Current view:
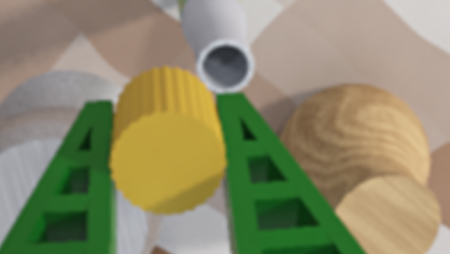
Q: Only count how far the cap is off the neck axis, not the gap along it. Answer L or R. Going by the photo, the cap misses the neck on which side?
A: L

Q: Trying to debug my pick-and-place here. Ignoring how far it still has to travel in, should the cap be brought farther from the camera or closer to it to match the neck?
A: Closer

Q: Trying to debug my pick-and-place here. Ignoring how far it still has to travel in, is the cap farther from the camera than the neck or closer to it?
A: Farther
